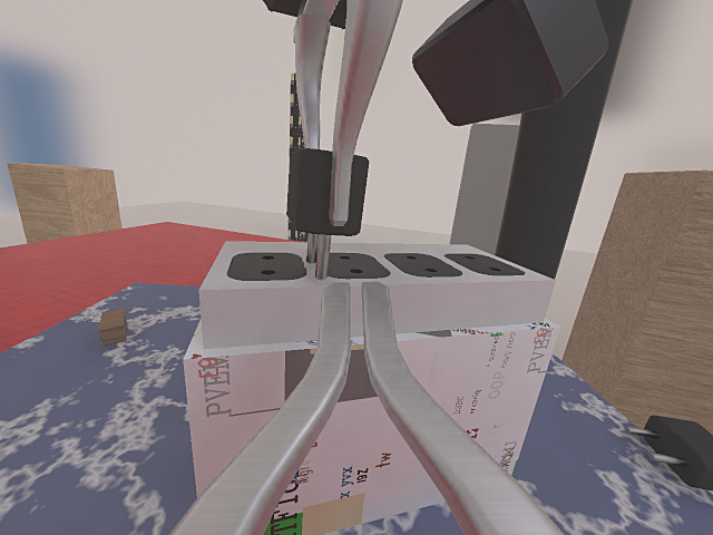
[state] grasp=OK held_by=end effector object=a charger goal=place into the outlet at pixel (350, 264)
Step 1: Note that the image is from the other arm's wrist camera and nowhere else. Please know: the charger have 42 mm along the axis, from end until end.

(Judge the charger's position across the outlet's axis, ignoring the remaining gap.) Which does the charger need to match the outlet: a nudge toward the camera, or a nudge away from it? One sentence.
It needs a nudge away from the camera.

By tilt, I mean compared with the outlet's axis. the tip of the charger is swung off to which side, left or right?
left

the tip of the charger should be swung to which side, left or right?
right

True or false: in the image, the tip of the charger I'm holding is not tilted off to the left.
False

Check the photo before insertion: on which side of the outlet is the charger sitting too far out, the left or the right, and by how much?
The left, 14 mm
